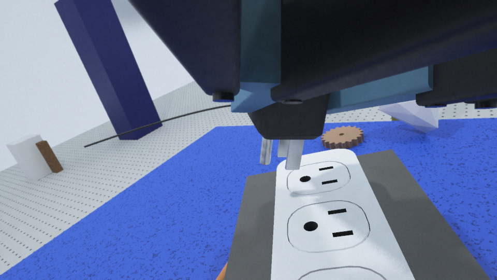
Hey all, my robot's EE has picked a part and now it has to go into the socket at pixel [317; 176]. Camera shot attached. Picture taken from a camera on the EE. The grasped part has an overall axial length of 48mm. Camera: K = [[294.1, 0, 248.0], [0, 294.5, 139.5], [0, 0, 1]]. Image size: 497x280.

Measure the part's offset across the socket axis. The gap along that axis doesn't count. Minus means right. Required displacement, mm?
-16.8 mm
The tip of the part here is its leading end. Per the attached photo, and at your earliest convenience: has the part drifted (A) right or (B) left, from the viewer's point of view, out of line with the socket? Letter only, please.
B
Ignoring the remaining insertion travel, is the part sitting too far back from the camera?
No.
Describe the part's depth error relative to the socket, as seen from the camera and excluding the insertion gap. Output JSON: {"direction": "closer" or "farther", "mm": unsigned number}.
{"direction": "closer", "mm": 5.5}
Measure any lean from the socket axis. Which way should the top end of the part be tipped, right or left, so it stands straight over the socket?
It should be tipped left.
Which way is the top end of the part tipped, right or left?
It's tipped right.
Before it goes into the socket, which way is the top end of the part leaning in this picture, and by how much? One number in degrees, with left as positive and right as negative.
-20°
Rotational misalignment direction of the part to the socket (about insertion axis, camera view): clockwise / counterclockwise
counterclockwise
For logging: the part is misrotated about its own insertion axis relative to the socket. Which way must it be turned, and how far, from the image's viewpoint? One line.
clockwise 18 degrees
